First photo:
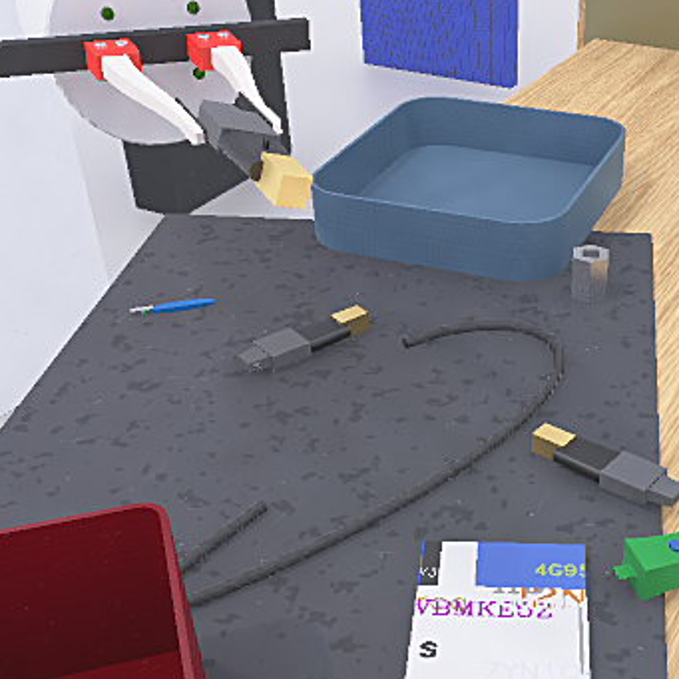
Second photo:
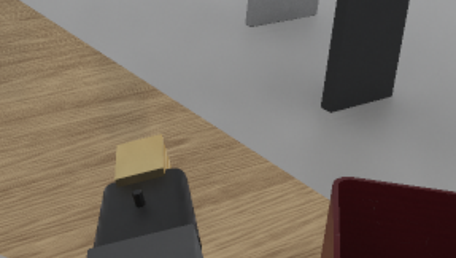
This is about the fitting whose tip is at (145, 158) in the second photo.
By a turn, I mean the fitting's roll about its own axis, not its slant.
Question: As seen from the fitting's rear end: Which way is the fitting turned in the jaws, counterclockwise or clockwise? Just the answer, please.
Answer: counterclockwise
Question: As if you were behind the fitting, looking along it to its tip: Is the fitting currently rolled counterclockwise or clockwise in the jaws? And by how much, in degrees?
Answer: 15 degrees counterclockwise
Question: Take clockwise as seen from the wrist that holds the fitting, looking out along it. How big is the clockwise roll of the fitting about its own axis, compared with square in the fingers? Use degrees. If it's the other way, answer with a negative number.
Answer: -15
